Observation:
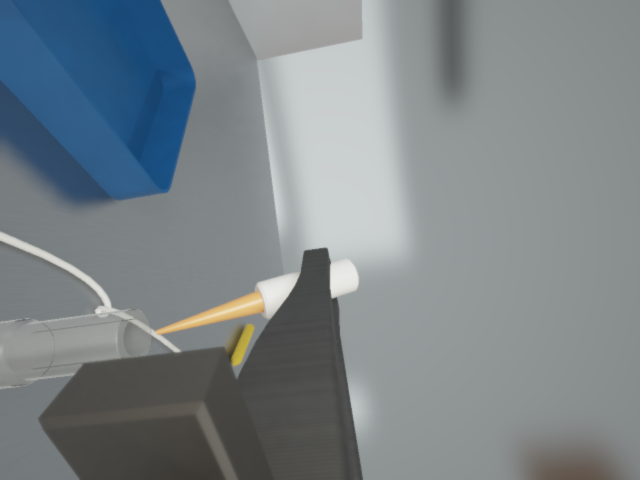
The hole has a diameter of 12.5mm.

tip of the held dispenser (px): [156, 332]
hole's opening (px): [135, 337]
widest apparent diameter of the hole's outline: 39 px
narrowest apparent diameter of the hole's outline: 23 px
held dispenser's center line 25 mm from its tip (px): [230, 310]
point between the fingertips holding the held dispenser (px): [322, 278]
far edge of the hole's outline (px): [146, 336]
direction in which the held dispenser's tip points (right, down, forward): [-0.89, 0.22, -0.40]
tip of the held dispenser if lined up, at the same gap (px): [154, 335]
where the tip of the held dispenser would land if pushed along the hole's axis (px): [137, 335]
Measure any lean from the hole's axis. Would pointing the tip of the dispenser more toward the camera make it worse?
Yes
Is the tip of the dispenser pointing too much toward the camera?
Yes
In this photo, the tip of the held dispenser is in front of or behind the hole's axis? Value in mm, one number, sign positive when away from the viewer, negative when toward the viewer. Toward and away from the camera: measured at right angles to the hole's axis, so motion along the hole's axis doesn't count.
1.0
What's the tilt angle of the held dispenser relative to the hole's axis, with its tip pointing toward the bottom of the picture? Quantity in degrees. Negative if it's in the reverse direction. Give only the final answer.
10.5
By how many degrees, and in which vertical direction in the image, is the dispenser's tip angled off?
10.5° down
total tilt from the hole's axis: 29.9 degrees
